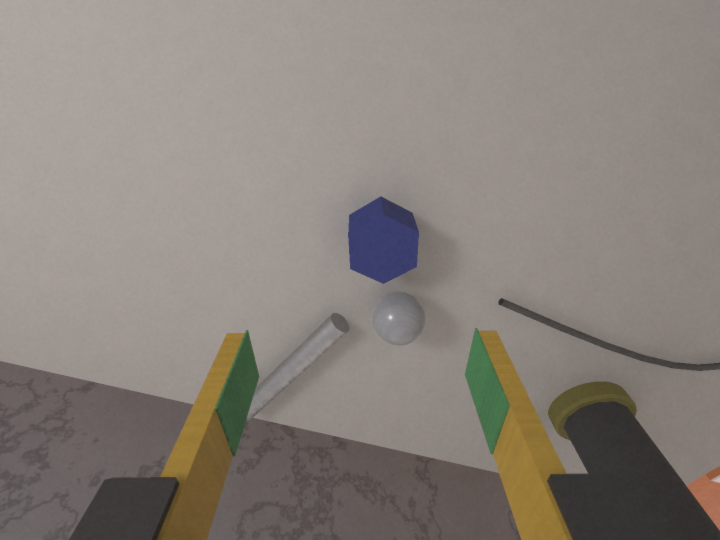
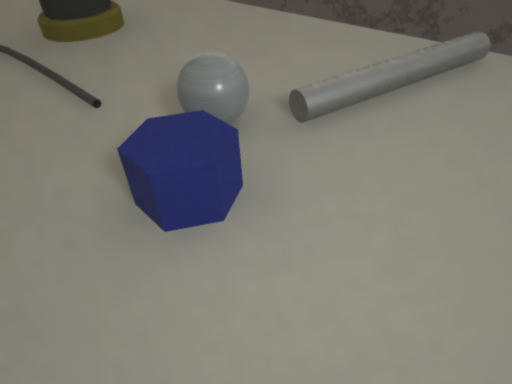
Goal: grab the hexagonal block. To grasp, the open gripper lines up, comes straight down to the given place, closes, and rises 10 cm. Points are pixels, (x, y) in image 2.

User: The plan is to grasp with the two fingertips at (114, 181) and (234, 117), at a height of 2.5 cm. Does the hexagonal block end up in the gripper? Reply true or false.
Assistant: true
